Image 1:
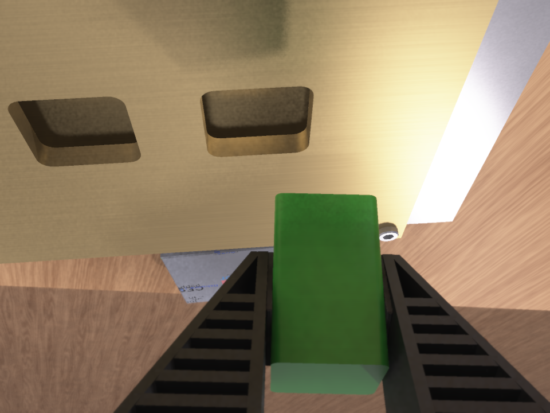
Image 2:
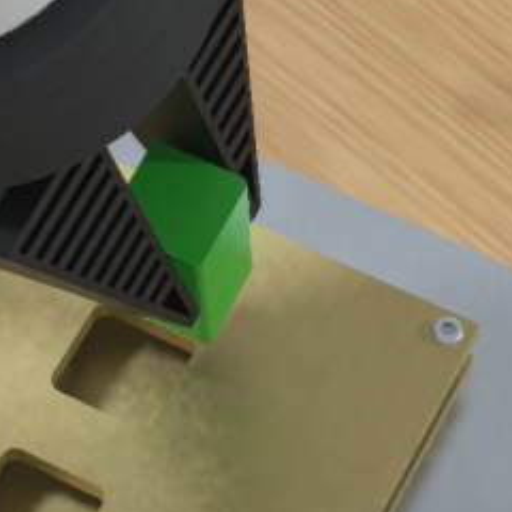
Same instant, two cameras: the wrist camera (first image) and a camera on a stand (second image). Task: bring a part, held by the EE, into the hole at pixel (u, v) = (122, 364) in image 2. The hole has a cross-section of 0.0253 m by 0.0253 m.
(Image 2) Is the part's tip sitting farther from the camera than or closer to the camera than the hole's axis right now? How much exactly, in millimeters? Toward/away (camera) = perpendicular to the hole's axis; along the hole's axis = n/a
Farther, 7.6 mm
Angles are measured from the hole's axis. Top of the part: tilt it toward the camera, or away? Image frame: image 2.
Away
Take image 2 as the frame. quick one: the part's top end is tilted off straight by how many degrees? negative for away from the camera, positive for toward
+4°
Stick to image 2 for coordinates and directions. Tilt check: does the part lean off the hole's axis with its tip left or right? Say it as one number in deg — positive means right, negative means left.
3
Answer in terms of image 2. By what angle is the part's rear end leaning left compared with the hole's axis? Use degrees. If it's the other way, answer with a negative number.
3
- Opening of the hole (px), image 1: [257, 124]
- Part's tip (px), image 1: [322, 219]
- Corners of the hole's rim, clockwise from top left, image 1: [198, 91], [314, 85], [308, 152], [208, 157]
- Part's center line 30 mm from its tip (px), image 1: [325, 346]
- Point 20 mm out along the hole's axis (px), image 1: [263, 197]
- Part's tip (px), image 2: [186, 283]
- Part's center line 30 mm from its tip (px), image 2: [178, 218]
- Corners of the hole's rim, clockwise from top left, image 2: [100, 297], [200, 343], [146, 432], [45, 385]
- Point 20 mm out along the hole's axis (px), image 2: [121, 318]
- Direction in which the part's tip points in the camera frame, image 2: [0.05, 0.43, 0.90]
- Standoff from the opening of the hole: 21.6 mm
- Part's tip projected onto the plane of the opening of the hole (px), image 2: [186, 333]
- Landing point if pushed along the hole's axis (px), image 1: [312, 142]
